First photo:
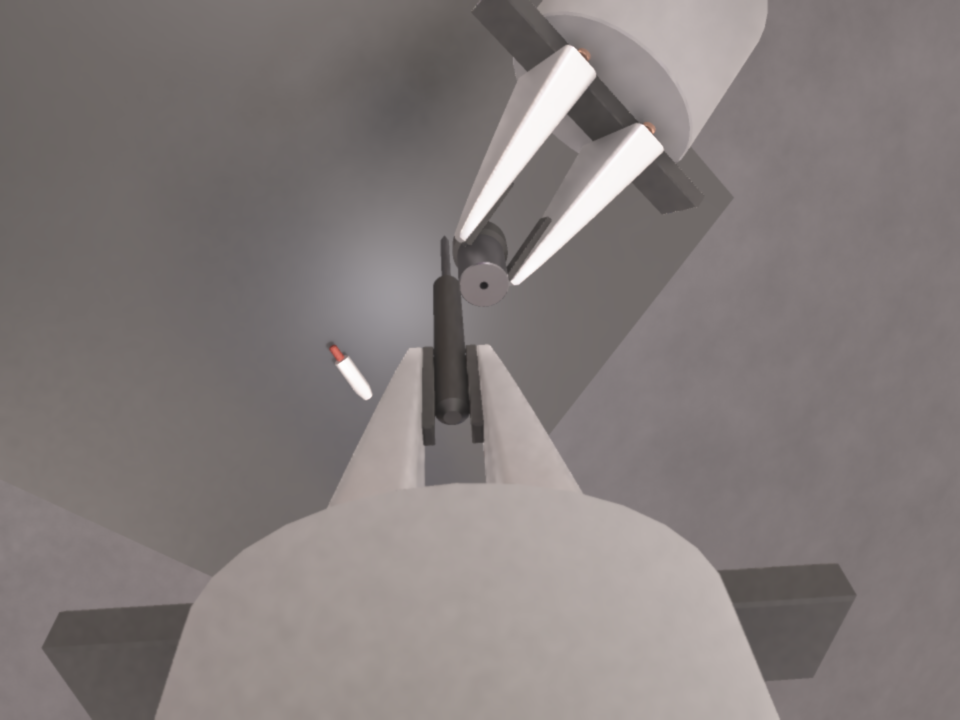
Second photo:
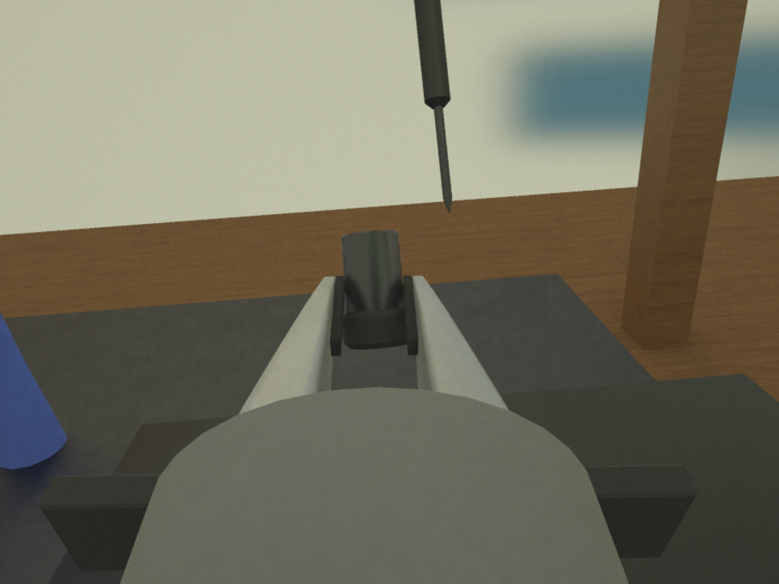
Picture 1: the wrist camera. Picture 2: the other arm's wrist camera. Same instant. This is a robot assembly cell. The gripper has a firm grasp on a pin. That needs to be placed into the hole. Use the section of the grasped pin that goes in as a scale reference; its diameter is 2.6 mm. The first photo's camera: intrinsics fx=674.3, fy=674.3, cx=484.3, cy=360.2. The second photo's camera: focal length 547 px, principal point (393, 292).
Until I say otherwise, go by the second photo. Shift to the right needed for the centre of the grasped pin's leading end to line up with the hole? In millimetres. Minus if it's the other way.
-22

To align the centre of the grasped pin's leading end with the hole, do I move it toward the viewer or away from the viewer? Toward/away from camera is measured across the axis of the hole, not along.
Away

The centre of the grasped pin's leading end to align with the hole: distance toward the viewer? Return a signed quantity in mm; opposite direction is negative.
-4

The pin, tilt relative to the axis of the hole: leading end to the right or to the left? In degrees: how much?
Right, 1°

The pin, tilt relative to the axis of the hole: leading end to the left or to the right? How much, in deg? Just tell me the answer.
Right, 1°

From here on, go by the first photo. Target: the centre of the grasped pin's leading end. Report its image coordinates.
(444, 235)

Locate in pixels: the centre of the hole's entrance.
(484, 285)

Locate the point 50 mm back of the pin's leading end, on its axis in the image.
(448, 328)

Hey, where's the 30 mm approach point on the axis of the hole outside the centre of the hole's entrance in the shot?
(489, 337)

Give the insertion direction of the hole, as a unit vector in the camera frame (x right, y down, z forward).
[-0.06, -0.58, 0.82]

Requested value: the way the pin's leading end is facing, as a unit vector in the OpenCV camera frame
[-0.07, -0.59, 0.81]

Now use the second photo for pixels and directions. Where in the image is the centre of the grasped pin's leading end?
(449, 212)

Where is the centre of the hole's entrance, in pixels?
(369, 234)

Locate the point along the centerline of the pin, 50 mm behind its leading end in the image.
(430, 29)

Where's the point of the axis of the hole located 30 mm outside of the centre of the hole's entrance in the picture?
(360, 127)

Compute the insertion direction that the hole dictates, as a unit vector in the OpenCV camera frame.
[0.08, 1.00, -0.01]

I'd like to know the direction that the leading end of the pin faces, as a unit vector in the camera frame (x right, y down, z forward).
[0.10, 0.99, -0.01]

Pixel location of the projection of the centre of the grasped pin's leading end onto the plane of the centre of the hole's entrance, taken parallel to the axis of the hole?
(450, 225)

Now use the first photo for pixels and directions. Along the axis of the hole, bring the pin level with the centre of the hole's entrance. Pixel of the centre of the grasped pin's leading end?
(444, 231)

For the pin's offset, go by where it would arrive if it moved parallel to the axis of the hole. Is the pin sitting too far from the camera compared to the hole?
No

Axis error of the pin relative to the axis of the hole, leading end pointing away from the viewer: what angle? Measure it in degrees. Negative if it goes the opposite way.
-1

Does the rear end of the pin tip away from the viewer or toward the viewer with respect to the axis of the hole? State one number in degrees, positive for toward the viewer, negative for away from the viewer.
-1
